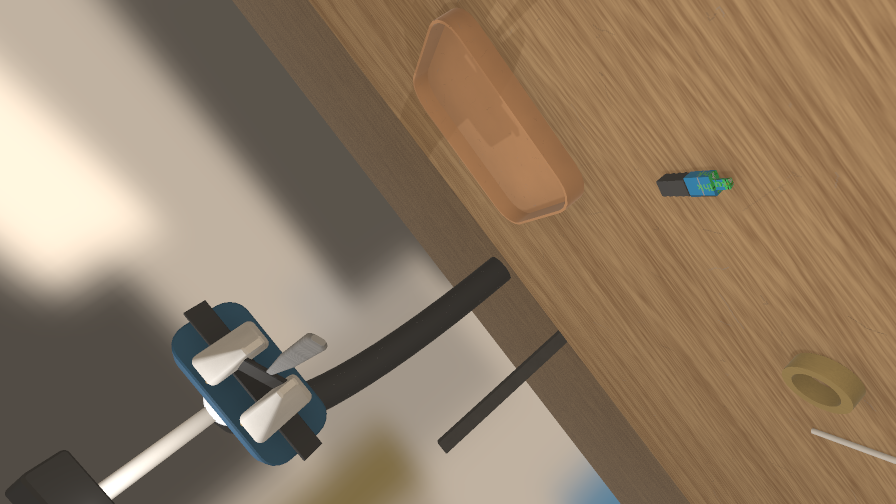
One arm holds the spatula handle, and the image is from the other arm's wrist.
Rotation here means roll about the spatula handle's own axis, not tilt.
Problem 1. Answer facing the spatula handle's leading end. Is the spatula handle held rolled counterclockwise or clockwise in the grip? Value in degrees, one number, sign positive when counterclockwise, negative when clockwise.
20
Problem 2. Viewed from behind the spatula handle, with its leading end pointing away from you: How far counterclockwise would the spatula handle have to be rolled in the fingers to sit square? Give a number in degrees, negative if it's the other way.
20
